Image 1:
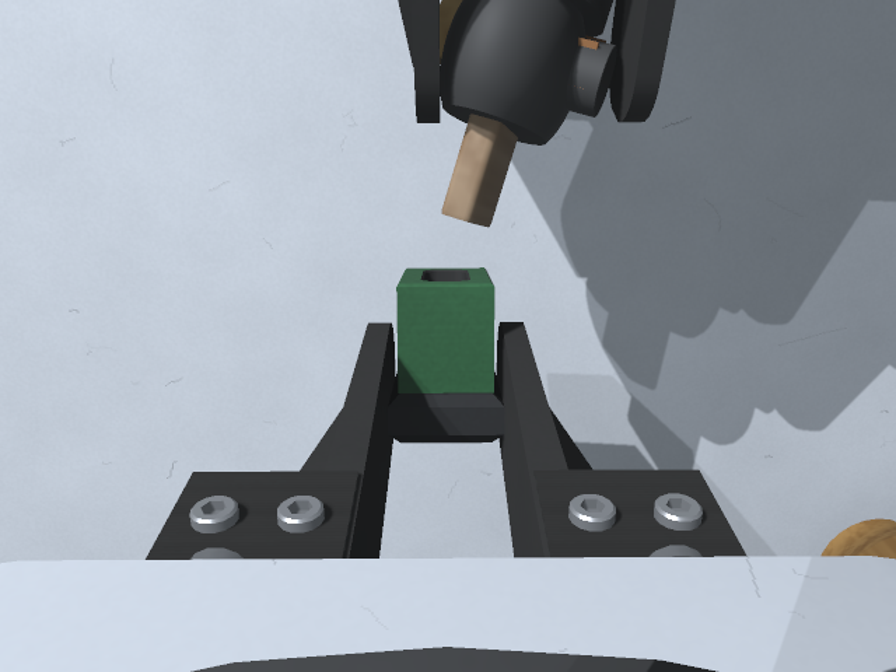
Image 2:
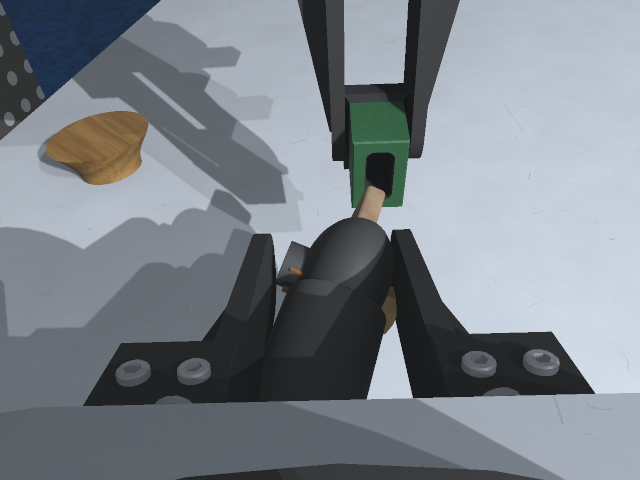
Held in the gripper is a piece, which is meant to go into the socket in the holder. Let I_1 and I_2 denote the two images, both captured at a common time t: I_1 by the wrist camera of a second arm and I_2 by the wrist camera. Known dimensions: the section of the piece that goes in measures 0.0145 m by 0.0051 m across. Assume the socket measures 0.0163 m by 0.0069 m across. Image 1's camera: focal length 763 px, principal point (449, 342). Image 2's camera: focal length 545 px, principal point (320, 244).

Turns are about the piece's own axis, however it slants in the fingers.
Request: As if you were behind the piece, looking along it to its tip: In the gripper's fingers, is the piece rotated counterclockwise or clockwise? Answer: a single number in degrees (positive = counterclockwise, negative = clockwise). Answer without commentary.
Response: -17
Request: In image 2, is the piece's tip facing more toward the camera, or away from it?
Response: away
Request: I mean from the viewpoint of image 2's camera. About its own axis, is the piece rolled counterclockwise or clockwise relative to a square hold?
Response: clockwise
